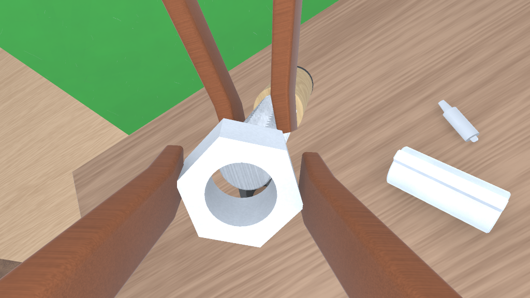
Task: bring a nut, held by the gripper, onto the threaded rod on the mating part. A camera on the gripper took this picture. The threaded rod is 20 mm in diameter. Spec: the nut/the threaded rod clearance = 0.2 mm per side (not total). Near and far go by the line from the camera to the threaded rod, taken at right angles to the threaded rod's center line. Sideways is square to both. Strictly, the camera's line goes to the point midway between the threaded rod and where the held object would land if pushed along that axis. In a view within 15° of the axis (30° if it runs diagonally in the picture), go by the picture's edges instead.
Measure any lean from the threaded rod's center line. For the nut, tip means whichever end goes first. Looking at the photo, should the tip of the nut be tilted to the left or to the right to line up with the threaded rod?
To the right.
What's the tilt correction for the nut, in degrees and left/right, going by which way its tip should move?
12° right
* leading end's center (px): [242, 170]
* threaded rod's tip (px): [245, 165]
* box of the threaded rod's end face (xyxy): [219, 139, 271, 189]
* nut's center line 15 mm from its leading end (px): [241, 192]
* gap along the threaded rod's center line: 4.2 mm
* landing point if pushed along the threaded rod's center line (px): [245, 165]
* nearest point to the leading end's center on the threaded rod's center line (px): [242, 170]
